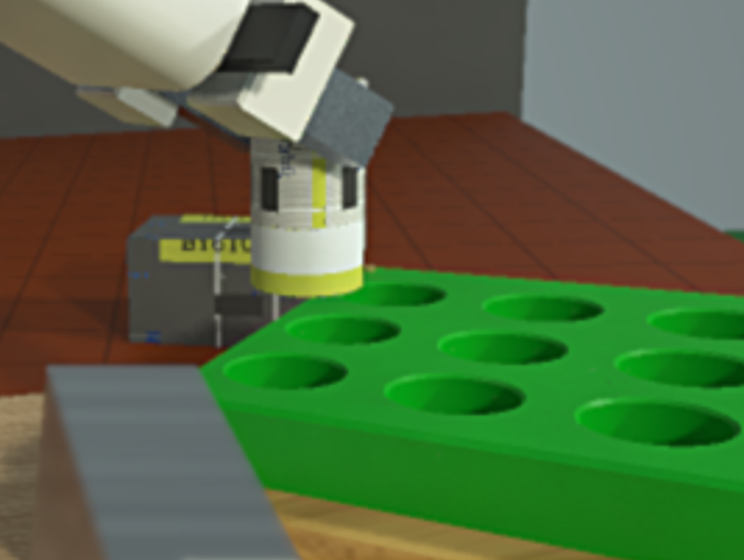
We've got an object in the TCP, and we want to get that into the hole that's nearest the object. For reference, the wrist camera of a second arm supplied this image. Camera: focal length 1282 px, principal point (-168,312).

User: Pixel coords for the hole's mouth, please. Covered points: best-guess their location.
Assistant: (284,370)
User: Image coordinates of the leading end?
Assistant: (306,284)
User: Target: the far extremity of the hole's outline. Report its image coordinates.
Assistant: (284,353)
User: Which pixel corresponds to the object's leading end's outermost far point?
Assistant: (305,271)
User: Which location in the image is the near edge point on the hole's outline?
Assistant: (283,388)
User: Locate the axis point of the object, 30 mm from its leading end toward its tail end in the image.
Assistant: (306,165)
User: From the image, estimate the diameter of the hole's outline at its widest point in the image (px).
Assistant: 118 px
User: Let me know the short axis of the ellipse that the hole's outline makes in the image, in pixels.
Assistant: 35 px
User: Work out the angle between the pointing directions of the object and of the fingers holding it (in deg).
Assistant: 58 degrees
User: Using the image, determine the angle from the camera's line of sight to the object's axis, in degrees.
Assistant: 75 degrees
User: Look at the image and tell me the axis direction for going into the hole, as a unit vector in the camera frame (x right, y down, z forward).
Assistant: [0.09, 0.96, 0.26]
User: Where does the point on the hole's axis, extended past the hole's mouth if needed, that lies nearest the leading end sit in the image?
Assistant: (284,285)
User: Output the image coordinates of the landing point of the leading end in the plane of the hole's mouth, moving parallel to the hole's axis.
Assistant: (305,368)
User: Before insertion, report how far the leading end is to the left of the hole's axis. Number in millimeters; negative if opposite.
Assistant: -5.1
